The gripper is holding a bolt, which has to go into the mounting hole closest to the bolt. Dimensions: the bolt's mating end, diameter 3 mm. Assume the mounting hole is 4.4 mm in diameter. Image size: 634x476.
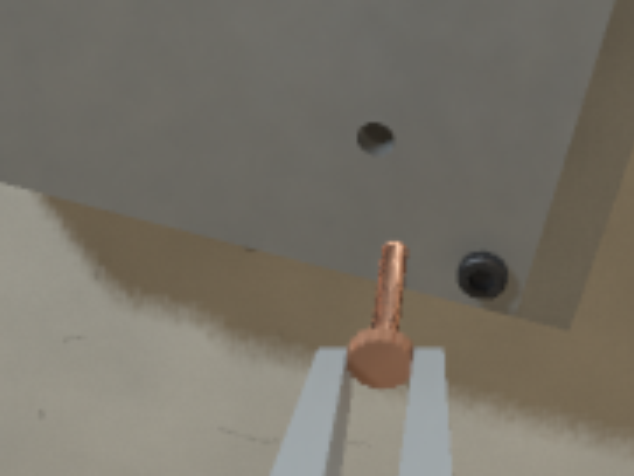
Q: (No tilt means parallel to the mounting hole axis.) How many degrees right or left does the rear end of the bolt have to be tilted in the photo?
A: 6.1° left.
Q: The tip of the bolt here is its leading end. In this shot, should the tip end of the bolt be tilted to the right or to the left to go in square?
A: It should be tilted to the right.
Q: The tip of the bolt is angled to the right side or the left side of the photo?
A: It is angled to the left side.
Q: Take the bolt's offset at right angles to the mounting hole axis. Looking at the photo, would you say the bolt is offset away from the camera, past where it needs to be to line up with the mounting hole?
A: Yes
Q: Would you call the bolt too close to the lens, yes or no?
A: No
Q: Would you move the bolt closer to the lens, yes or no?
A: Yes
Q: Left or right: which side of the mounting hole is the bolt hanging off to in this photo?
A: right
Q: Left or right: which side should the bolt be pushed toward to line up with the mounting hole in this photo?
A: left
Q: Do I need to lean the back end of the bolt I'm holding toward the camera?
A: Yes.
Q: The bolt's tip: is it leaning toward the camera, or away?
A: toward
